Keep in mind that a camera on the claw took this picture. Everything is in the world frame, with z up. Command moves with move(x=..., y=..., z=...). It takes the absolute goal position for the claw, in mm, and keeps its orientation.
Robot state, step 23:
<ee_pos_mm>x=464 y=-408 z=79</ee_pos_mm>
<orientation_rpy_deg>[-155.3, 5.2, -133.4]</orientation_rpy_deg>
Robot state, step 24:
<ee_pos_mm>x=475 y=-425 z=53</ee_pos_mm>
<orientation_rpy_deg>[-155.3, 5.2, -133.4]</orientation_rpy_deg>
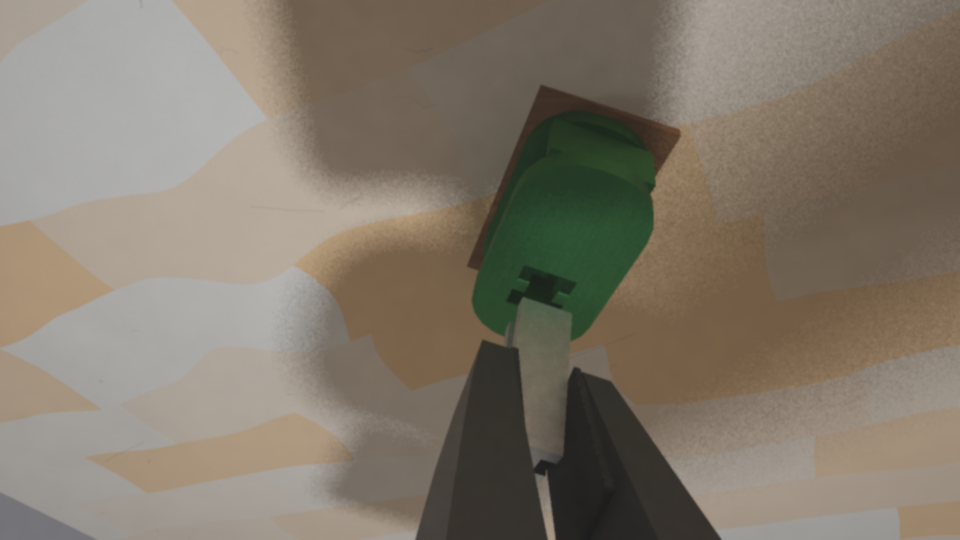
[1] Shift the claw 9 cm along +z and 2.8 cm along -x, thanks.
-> move(x=447, y=-425, z=143)
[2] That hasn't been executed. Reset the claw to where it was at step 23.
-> move(x=464, y=-408, z=79)
